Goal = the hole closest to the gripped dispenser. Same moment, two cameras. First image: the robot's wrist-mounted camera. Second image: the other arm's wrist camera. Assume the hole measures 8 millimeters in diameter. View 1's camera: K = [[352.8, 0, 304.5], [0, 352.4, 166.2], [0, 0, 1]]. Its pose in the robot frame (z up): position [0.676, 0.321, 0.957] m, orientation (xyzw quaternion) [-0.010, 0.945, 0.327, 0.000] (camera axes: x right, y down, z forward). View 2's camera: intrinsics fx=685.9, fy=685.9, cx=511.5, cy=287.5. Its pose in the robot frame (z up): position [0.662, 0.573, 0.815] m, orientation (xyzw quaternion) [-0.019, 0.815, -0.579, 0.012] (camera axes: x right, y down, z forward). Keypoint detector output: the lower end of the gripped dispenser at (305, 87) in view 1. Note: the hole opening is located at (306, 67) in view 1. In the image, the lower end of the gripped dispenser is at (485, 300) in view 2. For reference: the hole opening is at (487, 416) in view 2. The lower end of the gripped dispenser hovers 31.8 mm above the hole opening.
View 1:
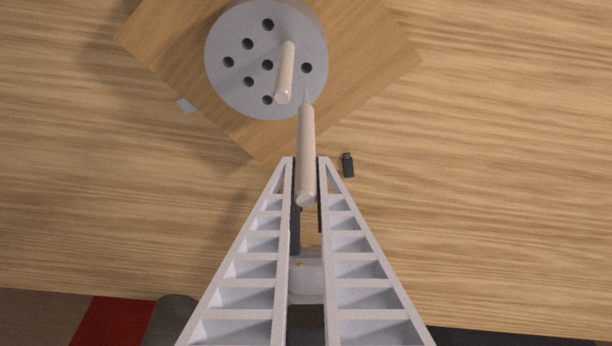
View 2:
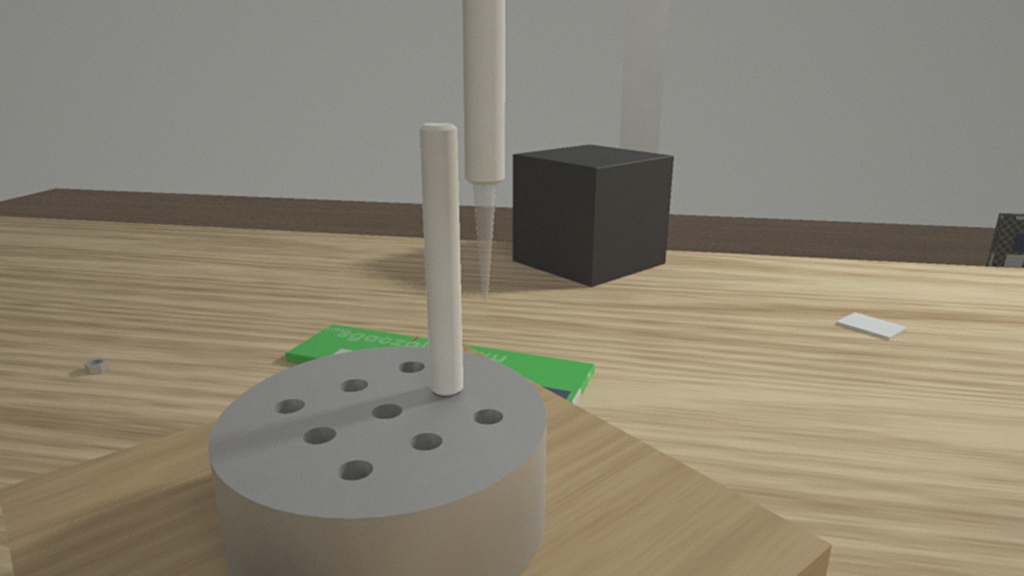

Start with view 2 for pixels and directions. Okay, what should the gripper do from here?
It's lined up and straight, so slide it straight in.
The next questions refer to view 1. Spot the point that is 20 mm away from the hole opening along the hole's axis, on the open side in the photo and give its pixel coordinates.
(306, 80)
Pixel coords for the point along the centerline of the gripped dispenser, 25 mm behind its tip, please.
(305, 106)
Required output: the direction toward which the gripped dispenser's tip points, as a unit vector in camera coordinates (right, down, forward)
[0.00, -0.61, 0.79]
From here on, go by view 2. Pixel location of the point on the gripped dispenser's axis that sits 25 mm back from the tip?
(484, 199)
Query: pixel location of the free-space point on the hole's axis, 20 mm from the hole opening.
(487, 346)
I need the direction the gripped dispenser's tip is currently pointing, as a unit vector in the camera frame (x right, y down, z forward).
[-0.01, 0.95, 0.32]
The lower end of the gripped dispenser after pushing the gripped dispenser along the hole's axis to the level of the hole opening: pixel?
(486, 415)
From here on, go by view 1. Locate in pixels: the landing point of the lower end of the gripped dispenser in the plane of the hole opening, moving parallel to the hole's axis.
(305, 67)
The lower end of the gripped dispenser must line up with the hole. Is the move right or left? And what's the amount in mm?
0.4 mm right
